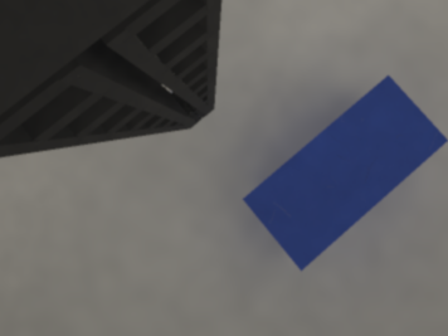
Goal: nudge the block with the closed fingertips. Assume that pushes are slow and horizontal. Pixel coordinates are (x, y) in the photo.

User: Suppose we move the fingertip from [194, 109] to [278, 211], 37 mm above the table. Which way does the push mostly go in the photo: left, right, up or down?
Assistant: down

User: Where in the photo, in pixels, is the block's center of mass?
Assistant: [338, 171]

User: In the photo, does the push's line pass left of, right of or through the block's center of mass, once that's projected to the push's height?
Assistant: Left of it

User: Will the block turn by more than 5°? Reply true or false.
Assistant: true
